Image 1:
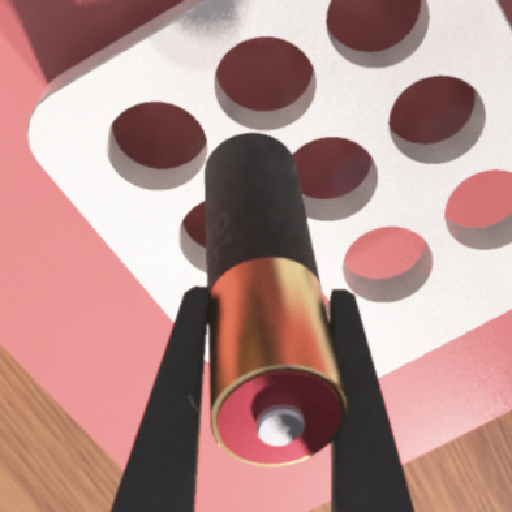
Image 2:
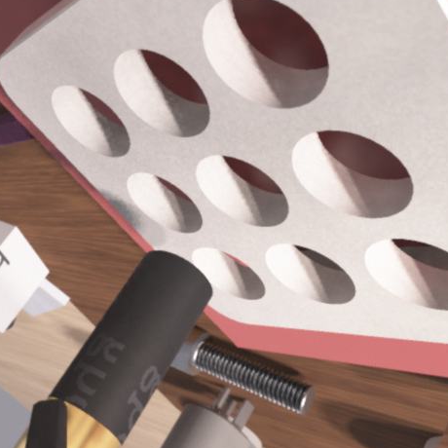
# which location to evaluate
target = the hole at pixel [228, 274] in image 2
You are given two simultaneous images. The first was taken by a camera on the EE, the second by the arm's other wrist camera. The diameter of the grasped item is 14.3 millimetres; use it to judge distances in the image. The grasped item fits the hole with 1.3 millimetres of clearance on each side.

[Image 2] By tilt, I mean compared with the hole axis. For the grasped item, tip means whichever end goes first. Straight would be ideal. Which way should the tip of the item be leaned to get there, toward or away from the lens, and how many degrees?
Toward the lens, 4°

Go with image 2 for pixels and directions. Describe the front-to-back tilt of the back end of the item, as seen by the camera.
Leaning toward the camera

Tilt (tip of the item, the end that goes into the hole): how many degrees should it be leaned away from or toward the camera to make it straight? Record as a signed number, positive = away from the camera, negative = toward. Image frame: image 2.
-4°

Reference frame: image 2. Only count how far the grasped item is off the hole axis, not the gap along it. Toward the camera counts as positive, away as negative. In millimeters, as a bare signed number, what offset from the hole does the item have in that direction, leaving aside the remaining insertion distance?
13

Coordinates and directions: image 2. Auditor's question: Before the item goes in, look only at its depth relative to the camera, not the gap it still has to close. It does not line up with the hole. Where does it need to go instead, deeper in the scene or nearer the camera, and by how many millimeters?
Deeper in the scene, 13 mm

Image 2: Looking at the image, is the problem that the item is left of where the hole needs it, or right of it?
It's left of it.
